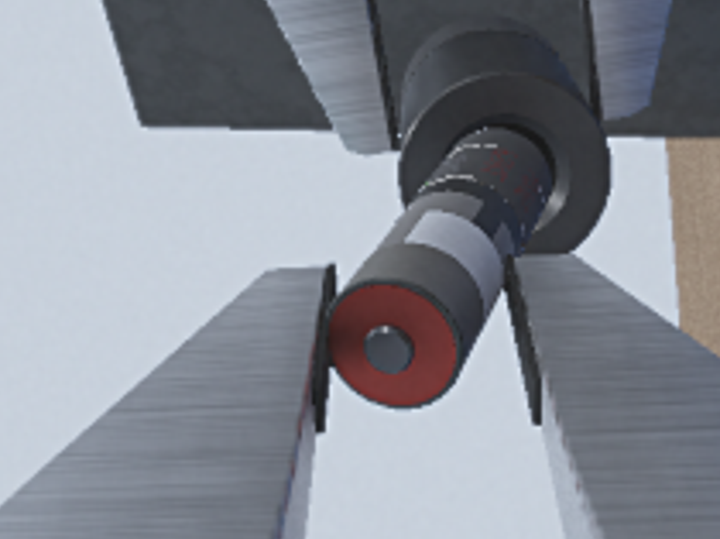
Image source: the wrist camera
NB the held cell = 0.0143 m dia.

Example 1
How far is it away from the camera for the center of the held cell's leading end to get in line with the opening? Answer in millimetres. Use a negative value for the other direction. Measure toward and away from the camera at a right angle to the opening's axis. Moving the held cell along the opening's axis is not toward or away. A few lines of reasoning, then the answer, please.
Tip at [497, 179], opening at [504, 177]
Gap along the axis ≈ 10.1 mm
Pushed straight in, it lands at [493, 160]
Its miss has a component of 19.4 px toward the camera
Scale that way ≈ 6.91 px/mm
Offset = 19.4 / 6.91 = 2.8 mm
So: +2.8
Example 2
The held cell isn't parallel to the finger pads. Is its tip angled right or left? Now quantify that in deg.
16° right
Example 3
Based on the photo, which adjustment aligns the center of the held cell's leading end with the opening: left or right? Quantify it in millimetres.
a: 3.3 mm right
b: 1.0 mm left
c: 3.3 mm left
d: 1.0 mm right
d
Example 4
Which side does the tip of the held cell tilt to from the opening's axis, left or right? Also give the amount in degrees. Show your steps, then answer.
Tip at [497, 179]
50 mm back along its center line: [390, 346]
If it were straight, that would be at [530, 325]
The difference has a component of 142.0 px left
At about 10.49 px/mm, that's 142.0 / 10.49 = 13.5 mm
Its back end leans asin(13.5 / 50) = 16° that way, so its tip points right
So: 16° right
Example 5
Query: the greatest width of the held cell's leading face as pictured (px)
109
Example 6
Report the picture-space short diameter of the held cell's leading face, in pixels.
100
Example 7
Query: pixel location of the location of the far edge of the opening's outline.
[516, 226]
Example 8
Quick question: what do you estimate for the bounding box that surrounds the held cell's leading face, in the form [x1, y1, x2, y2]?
[445, 128, 551, 230]
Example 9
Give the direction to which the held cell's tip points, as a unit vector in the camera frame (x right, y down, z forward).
[0.32, -0.35, 0.88]
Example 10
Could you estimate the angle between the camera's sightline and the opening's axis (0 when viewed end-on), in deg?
16
